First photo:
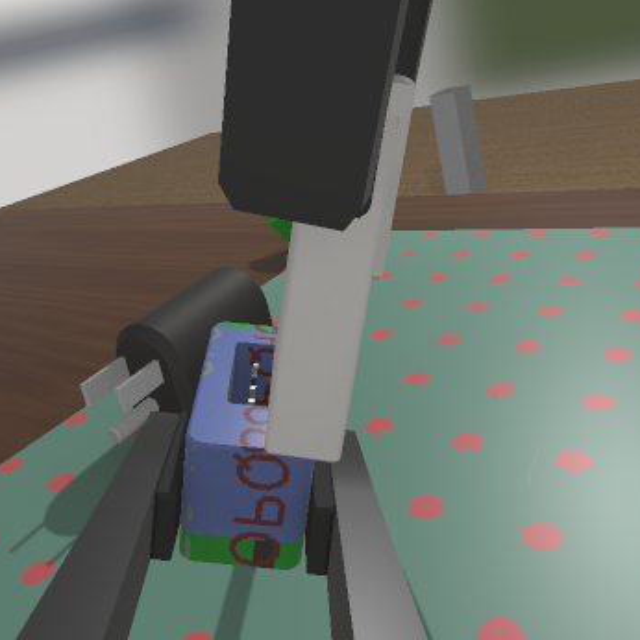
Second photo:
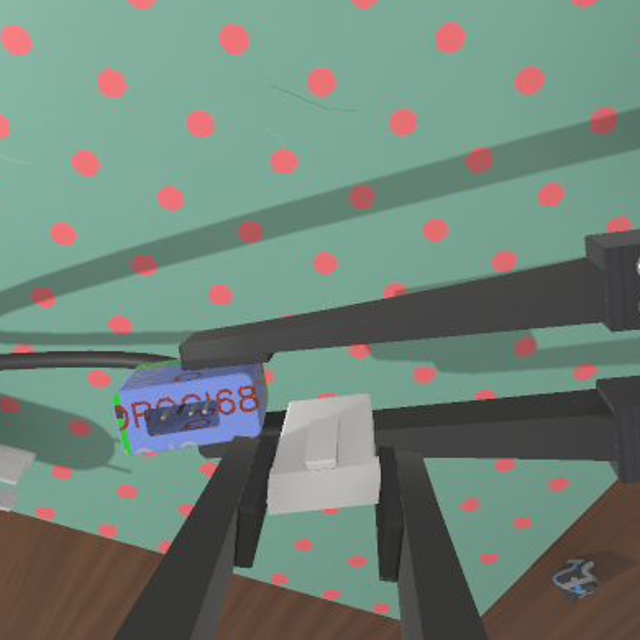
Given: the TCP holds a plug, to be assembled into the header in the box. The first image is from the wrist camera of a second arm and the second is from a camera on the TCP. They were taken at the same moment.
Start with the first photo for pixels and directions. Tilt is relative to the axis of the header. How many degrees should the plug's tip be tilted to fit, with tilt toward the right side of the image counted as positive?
2°

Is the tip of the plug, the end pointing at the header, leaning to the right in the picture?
No

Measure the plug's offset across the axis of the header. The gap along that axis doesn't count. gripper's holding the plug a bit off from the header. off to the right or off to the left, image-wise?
to the right

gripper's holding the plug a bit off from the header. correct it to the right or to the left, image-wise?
to the left

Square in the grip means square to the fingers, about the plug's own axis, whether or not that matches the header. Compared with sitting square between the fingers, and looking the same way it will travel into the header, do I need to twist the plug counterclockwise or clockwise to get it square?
clockwise

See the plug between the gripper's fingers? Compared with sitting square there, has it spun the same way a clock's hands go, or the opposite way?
It has spun the opposite way to a clock's hands, by 12°.

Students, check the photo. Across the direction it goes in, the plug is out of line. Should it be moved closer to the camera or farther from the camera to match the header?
Farther

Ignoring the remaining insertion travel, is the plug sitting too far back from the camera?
No.

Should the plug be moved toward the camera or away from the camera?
away from the camera

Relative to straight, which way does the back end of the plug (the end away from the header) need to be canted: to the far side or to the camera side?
Camera side

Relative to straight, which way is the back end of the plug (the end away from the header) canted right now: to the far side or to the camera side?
Far side

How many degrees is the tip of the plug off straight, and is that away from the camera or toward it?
2°, toward the camera
